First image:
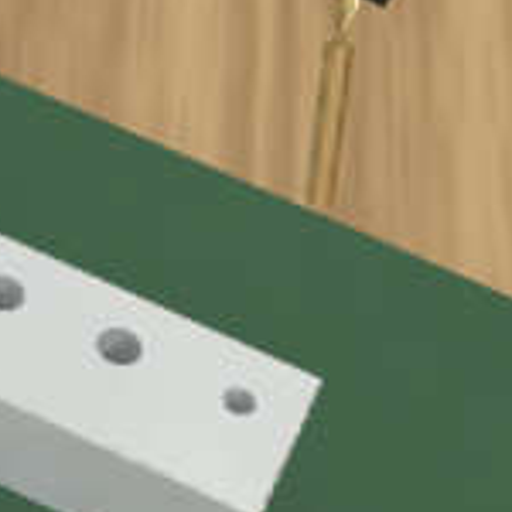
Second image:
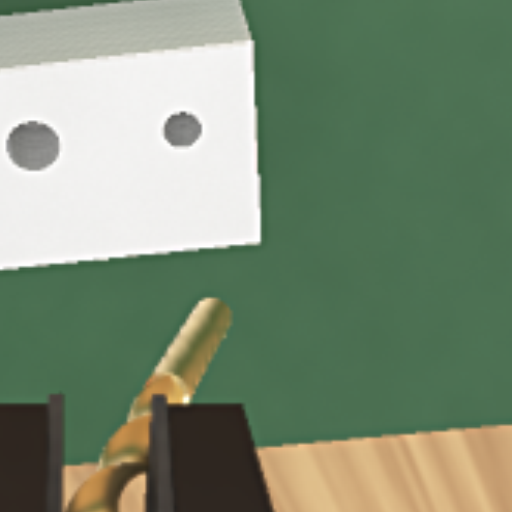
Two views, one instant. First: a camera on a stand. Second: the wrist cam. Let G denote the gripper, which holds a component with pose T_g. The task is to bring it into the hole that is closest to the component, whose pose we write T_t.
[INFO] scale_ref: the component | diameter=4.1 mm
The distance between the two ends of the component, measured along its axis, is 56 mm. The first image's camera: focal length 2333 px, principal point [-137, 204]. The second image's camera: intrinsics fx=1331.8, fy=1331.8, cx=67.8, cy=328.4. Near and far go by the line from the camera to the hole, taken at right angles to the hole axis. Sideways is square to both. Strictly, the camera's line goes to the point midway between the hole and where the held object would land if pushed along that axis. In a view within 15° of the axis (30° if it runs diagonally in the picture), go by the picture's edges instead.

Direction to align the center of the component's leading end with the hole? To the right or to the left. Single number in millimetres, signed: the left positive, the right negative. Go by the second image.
0.0
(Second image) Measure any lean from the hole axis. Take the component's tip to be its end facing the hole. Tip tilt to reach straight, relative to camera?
18° toward the camera.
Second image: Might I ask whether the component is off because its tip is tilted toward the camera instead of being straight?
No
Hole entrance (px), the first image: [239, 401]
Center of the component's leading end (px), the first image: [319, 203]
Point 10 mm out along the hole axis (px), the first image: [255, 361]
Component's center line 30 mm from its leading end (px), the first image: [345, 3]
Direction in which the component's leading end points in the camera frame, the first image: [-0.03, 0.89, 0.46]
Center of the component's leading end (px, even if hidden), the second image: [213, 315]
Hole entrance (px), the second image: [182, 130]
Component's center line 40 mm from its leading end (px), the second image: [126, 461]
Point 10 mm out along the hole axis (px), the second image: [187, 163]
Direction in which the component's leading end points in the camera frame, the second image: [0.27, -0.29, 0.92]
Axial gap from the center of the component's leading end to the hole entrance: 46.2 mm
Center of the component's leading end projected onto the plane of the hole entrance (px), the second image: [182, 130]
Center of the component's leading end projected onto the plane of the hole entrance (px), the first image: [239, 401]
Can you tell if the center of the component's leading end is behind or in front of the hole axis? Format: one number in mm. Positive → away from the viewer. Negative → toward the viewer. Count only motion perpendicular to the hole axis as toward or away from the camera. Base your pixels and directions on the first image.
-0.1
